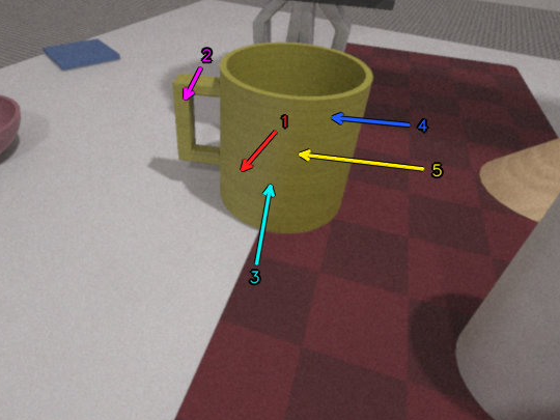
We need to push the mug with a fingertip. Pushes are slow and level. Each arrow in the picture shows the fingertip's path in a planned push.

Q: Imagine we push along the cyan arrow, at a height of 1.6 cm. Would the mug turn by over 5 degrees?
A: No
